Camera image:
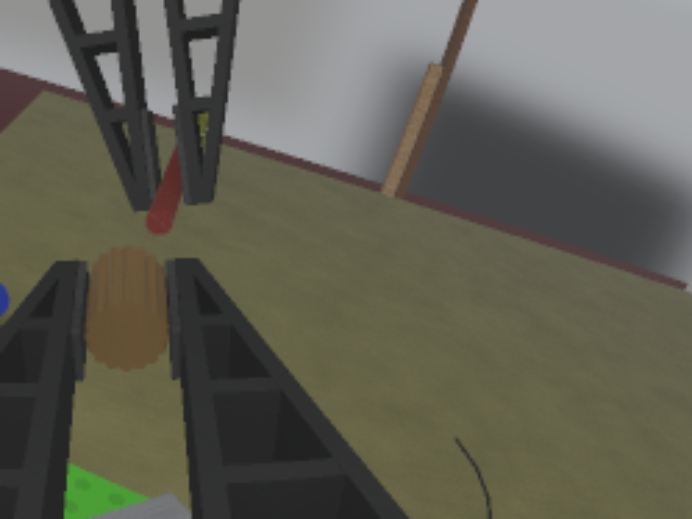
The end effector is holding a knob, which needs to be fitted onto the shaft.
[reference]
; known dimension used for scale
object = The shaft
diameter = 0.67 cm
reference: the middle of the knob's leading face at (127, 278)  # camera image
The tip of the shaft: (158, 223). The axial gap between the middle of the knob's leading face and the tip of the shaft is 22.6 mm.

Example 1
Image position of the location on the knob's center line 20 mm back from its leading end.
(126, 329)
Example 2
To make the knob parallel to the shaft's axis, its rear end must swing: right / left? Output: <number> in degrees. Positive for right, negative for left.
-10
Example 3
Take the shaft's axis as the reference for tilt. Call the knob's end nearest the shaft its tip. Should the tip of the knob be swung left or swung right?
It should be swung right.
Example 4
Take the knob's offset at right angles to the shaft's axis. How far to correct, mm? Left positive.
-2.1 mm
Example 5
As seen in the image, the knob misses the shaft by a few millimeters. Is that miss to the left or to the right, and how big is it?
To the left, 2.1 mm
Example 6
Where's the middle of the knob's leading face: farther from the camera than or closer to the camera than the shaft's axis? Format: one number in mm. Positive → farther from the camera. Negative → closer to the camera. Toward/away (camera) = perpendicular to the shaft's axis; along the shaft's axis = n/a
+3.9
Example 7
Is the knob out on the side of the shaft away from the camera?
Yes
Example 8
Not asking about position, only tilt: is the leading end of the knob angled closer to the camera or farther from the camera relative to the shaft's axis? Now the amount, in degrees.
farther, 4°
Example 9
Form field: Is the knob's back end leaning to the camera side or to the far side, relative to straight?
The back end leans 4° to the camera side.
